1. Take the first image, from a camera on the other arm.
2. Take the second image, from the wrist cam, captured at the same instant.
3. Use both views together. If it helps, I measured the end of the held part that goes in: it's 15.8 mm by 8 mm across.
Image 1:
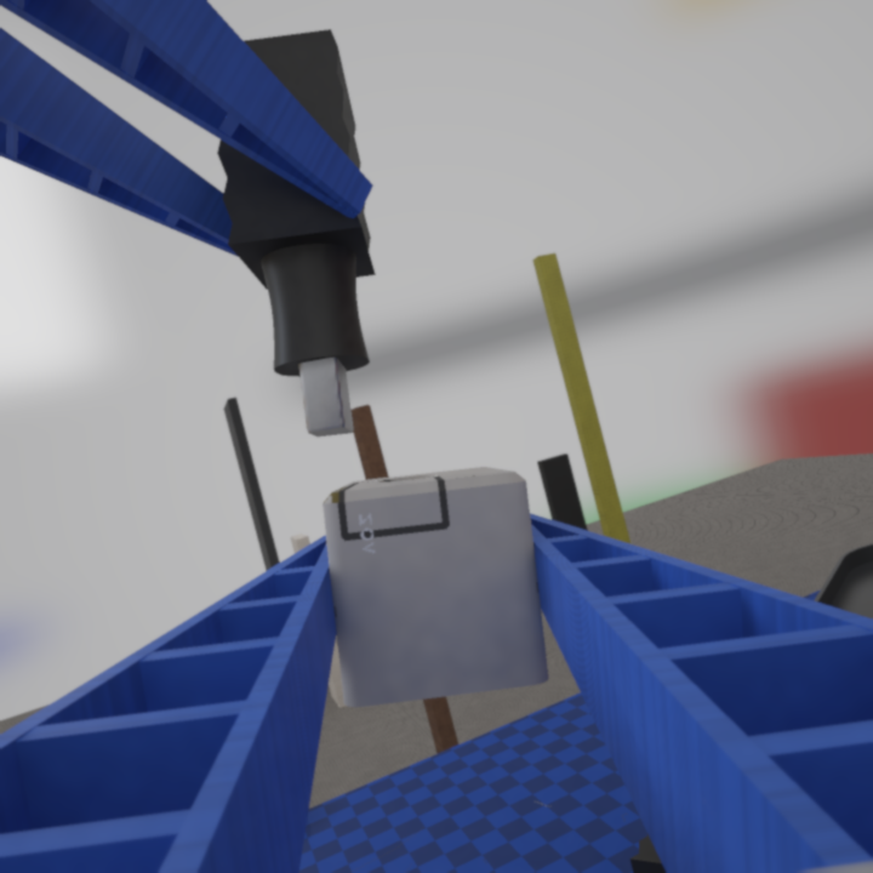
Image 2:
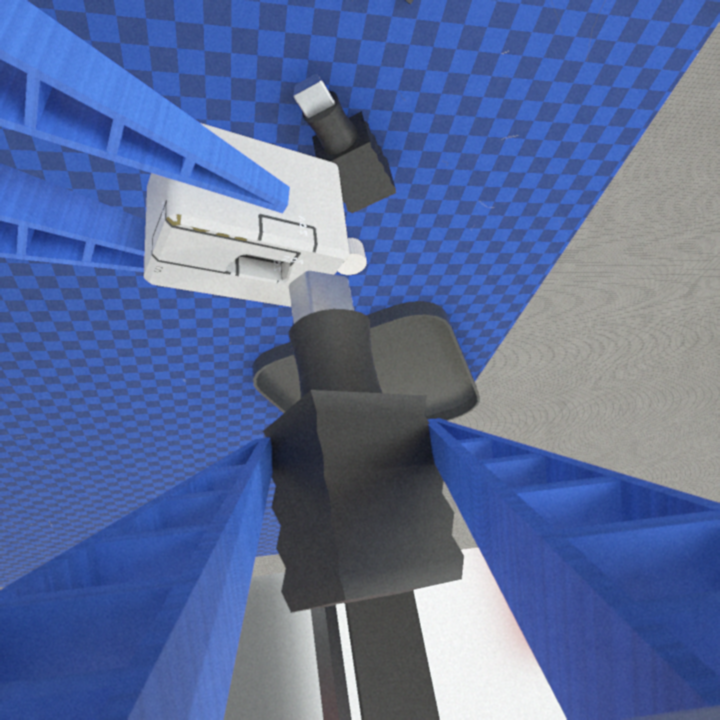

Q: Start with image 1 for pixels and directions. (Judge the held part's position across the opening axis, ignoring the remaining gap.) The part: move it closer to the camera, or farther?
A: Closer

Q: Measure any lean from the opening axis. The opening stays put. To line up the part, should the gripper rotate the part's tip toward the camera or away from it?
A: Rotate the tip 3° away from the camera.

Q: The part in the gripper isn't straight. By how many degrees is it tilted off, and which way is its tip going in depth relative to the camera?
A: 3°, tip toward the camera

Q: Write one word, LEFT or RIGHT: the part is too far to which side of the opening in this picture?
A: LEFT

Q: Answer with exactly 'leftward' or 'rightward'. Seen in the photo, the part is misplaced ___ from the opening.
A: leftward

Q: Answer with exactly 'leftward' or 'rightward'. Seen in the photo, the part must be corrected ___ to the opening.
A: rightward
